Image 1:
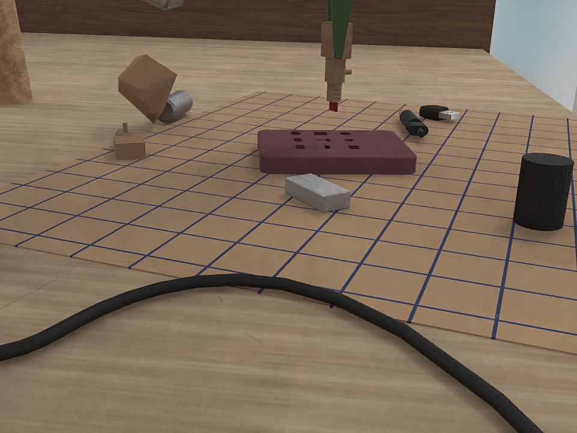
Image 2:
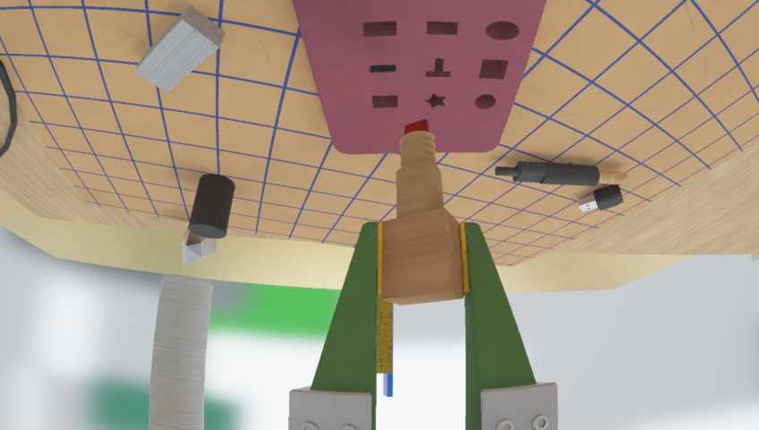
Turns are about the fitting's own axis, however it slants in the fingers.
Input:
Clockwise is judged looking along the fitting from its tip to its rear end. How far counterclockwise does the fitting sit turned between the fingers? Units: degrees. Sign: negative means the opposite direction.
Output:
-29
